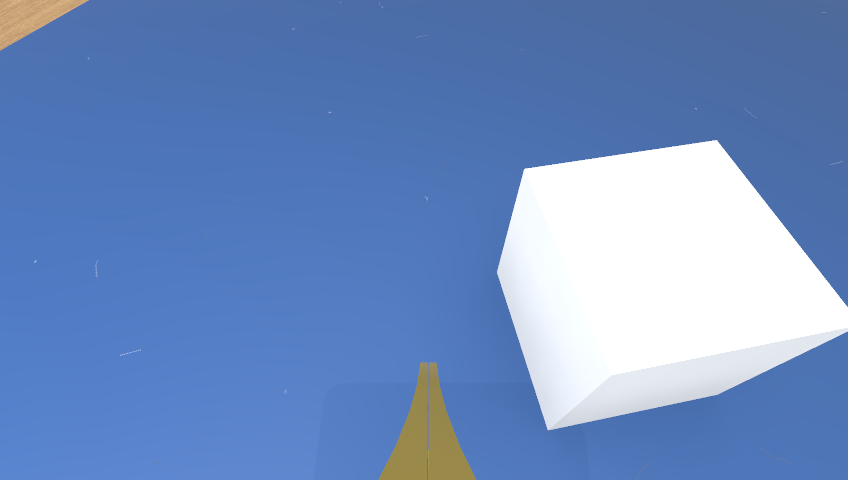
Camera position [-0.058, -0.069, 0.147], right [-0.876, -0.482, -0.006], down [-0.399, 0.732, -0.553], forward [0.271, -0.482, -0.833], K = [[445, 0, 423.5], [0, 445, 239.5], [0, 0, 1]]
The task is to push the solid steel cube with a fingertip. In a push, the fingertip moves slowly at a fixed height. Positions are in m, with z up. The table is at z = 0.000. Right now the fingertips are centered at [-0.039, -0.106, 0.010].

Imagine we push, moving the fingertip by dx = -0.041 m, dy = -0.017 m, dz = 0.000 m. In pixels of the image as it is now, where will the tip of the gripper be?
[573, 390]

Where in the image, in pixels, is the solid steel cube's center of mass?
[628, 291]

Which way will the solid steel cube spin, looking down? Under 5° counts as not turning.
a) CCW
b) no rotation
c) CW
a
